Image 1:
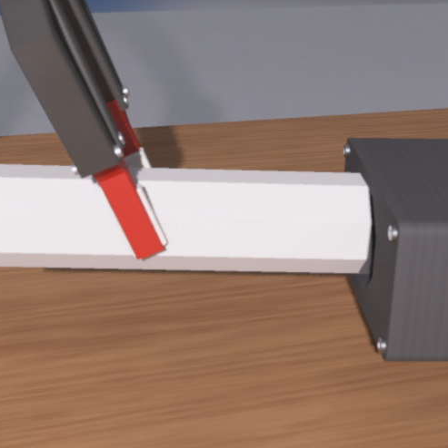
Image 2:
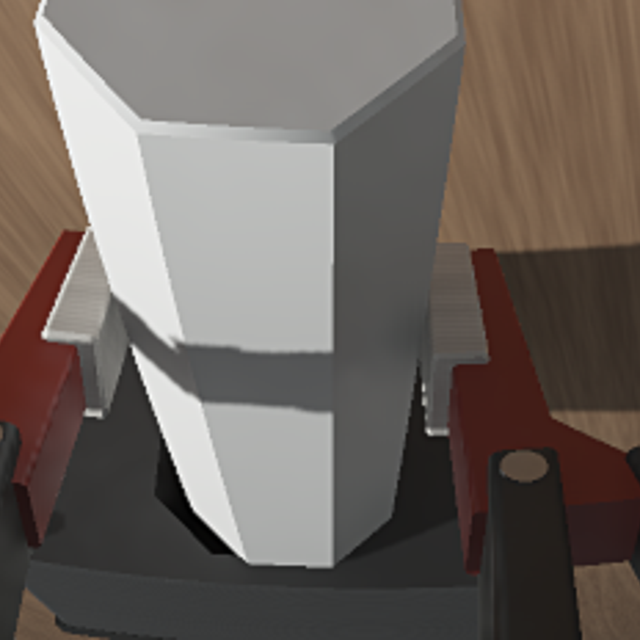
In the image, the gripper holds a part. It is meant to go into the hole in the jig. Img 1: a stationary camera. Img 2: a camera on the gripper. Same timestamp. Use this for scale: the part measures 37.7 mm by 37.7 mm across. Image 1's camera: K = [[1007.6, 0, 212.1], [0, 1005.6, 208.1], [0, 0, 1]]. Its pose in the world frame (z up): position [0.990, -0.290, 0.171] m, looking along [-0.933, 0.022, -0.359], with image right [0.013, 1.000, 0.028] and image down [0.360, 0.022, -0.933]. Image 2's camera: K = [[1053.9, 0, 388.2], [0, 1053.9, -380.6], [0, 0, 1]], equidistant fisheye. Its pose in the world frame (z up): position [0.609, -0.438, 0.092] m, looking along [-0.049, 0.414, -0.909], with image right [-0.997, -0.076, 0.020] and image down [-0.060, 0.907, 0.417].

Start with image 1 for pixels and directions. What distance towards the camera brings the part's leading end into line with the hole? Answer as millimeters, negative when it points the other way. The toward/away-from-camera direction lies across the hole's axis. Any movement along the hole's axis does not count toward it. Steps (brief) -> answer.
Image 1: tip at (360, 223), hole at (364, 236)
Image 2: tip at (293, 481), hole at (261, 466)
Let g be the gap along the axis, d the offset away from image 1's camera, and s the offset downward in image 1
s ≈ -5.5 mm
In image 1 it looks 1.3 mm out along the axis: 0.98 g + 0.2 d = 1.3
In image 2 it looks 5.5 mm across the axis (right is positive): 0.98 d - 0.19 s = 5.5
Solving: g = 0.4 mm, d = 4.5 mm
=> 4.5
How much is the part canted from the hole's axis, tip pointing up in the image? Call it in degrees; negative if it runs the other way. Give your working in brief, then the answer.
Tip at (360, 223)
50 mm back along its center line: (238, 220)
If it were straight, that would be at (238, 222)
The difference has a component of 1.7 px up in the image
At about 2.47 px/mm, that's 1.7 / 2.47 = 0.7 mm
Its back end leans asin(0.7 / 50) = 1° that way, so its tip points down in the image
=> -1
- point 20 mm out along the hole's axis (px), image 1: (314, 236)
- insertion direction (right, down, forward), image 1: [1.00, 0.01, 0.06]
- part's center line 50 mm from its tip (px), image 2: (284, 393)
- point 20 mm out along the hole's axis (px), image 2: (255, 432)
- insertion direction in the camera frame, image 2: [-0.04, 0.91, 0.42]
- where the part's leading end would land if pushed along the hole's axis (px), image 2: (293, 482)
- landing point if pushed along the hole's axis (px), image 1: (361, 223)
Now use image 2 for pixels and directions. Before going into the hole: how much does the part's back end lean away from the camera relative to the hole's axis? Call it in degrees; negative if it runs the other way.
-1
